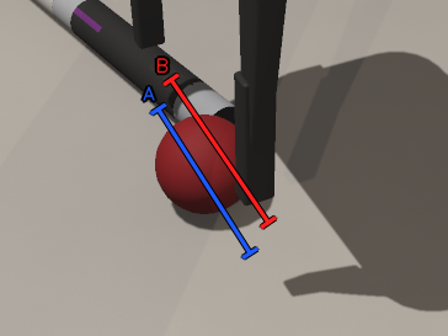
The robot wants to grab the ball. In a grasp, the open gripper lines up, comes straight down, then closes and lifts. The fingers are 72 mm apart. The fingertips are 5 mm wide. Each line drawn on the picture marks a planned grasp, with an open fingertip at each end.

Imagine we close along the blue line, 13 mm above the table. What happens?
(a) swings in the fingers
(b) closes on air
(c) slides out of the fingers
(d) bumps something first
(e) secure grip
e
